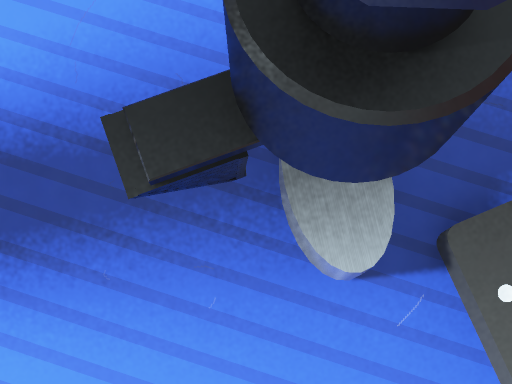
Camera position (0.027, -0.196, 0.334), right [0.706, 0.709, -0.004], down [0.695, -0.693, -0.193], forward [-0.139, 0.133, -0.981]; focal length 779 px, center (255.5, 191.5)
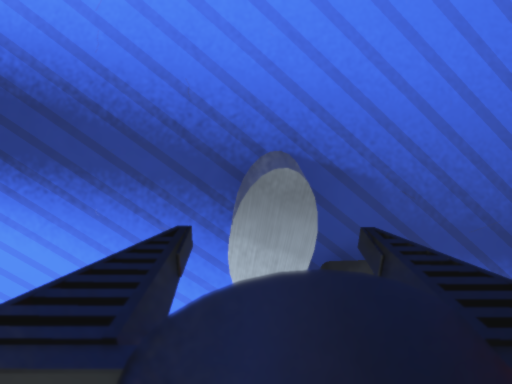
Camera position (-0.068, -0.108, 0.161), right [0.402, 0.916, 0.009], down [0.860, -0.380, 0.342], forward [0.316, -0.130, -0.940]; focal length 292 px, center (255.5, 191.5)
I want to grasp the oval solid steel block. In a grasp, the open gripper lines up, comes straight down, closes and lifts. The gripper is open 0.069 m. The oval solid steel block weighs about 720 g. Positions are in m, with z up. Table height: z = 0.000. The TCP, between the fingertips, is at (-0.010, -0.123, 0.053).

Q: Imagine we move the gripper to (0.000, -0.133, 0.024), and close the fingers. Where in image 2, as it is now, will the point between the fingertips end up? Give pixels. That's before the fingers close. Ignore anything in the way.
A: (260, 232)

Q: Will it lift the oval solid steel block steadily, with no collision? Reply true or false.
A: true

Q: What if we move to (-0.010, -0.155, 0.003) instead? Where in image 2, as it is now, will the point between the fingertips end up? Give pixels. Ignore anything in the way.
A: (218, 215)

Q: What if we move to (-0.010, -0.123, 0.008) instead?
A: (270, 197)

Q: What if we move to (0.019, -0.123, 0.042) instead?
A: (297, 274)
